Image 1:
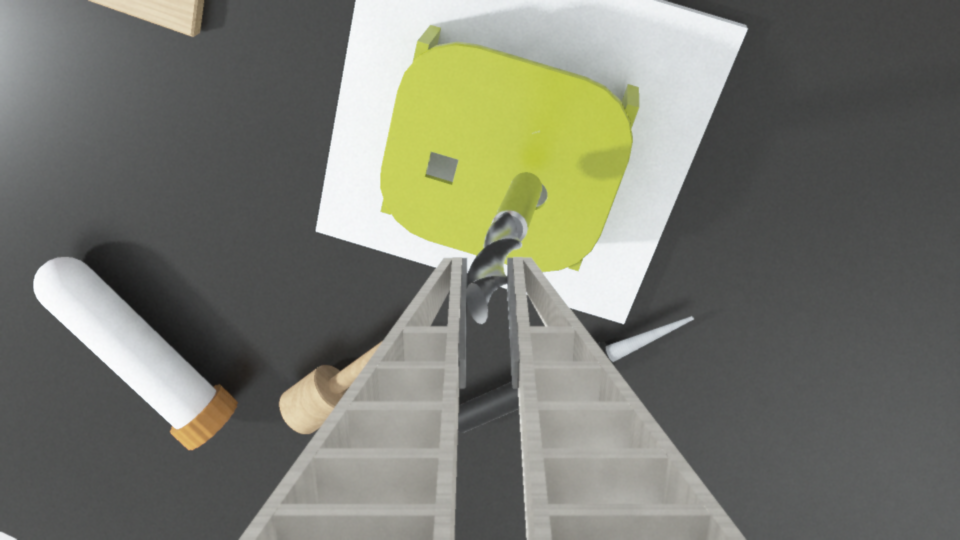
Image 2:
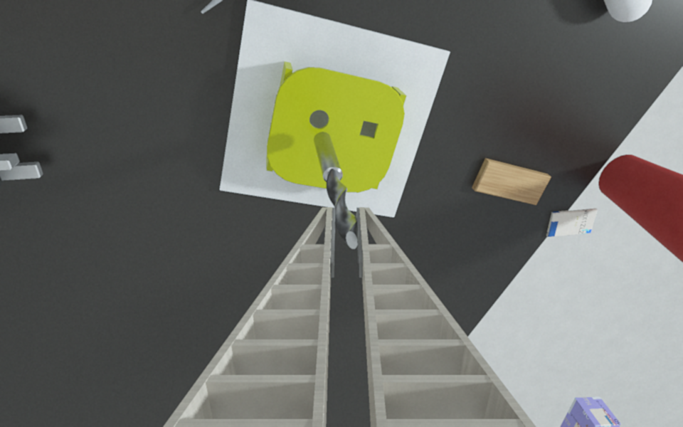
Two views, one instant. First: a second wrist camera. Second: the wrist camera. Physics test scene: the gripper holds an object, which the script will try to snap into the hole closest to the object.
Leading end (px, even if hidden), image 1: (526, 186)
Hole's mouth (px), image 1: (530, 195)
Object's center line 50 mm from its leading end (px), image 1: (495, 260)
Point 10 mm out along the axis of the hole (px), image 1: (526, 212)
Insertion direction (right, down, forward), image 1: [0.15, -0.49, 0.86]
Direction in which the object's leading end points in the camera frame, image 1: [0.17, -0.37, 0.91]
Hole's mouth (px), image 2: (319, 119)
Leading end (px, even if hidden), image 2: (322, 138)
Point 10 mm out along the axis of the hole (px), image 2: (321, 126)
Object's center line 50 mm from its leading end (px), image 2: (341, 203)
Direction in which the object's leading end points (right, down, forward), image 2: [-0.17, -0.59, 0.79]
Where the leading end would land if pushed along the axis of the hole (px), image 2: (319, 132)
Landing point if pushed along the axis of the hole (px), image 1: (530, 172)
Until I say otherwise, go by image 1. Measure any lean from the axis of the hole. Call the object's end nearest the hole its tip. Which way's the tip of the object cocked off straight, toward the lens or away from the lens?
Away
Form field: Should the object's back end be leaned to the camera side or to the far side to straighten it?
The back end should be leaned 8° to the far side.
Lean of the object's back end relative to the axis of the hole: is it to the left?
Yes
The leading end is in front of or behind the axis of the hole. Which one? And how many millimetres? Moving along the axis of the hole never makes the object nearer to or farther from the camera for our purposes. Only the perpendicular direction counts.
In front, 6.0 mm
